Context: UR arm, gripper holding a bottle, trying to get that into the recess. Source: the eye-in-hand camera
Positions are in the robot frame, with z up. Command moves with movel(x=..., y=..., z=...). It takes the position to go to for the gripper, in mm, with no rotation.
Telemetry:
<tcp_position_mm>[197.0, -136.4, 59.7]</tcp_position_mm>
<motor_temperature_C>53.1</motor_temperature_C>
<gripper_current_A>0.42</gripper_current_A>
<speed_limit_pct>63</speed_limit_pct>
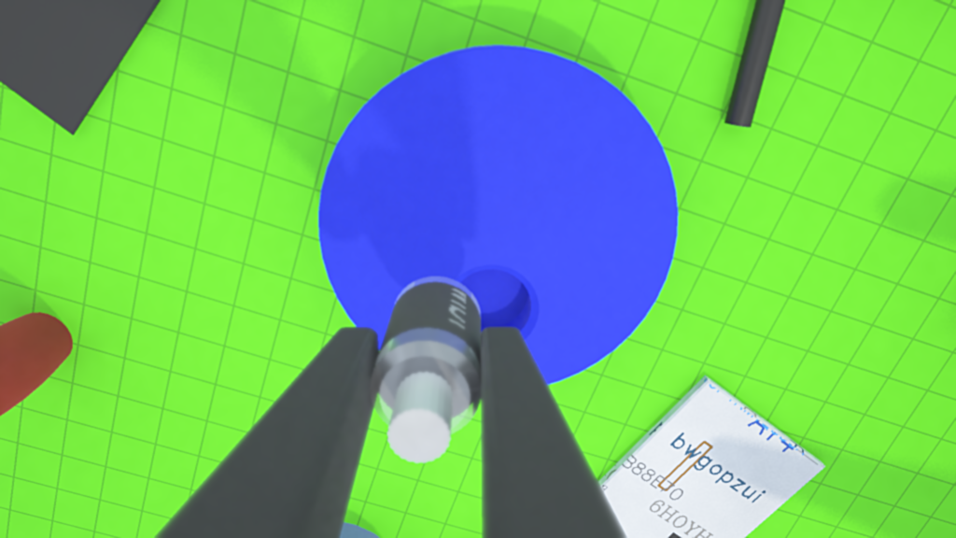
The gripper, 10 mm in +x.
movel(x=207.0, y=-136.4, z=59.7)
